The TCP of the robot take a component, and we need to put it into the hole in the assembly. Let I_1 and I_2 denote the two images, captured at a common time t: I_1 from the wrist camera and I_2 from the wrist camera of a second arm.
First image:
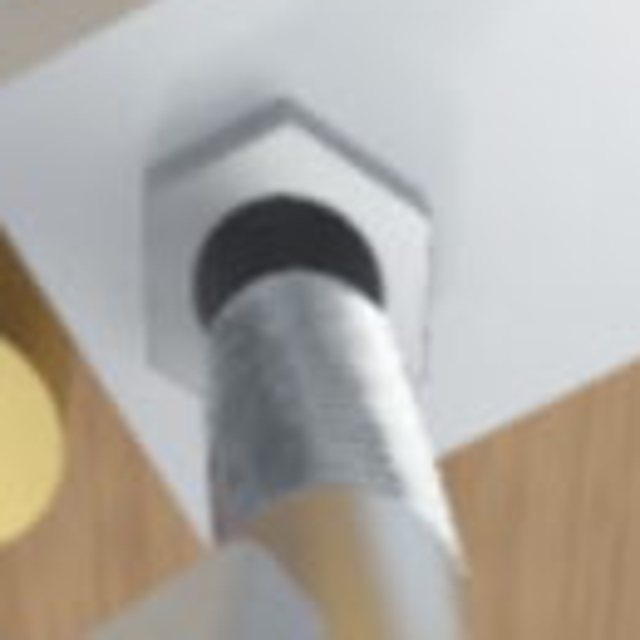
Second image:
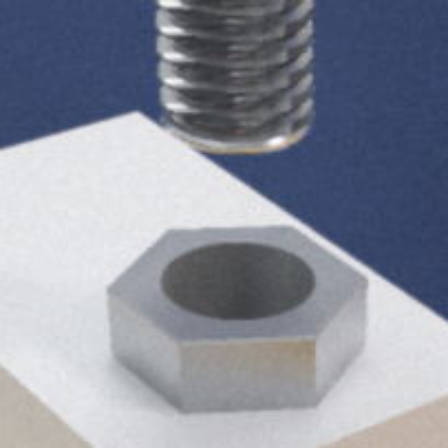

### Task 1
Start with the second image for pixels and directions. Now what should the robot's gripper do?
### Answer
It's lined up and straight, so guide it straight in.
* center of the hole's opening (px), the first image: (289, 294)
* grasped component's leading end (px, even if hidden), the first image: (302, 371)
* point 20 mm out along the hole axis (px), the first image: (301, 357)
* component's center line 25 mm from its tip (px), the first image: (319, 468)
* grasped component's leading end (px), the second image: (237, 122)
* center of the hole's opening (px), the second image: (238, 280)
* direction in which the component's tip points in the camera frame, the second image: [-0.04, 0.75, 0.66]
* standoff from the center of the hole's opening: 22.6 mm
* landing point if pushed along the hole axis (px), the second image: (241, 279)
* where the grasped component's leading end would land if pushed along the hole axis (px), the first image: (290, 298)
